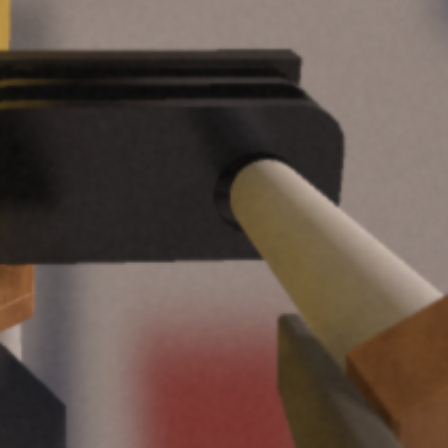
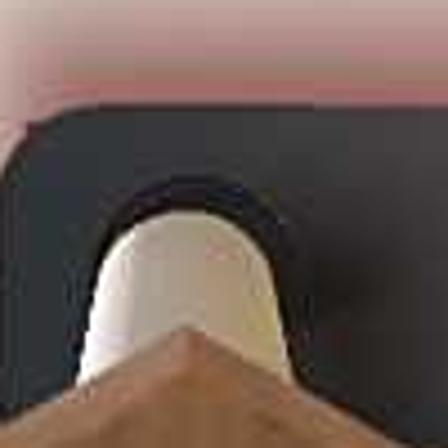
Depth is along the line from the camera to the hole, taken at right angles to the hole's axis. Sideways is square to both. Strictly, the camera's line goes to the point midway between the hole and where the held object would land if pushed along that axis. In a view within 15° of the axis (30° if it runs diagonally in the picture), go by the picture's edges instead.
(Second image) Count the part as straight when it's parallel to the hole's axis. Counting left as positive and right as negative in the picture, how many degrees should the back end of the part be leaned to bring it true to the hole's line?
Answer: 3°
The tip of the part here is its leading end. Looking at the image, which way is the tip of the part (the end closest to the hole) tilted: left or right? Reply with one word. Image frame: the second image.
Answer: left
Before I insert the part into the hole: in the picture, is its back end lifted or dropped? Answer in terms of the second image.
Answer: Dropped
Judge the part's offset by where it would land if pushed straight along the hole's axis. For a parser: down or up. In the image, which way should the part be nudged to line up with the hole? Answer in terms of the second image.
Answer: up
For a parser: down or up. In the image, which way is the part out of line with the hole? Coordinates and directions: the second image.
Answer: down
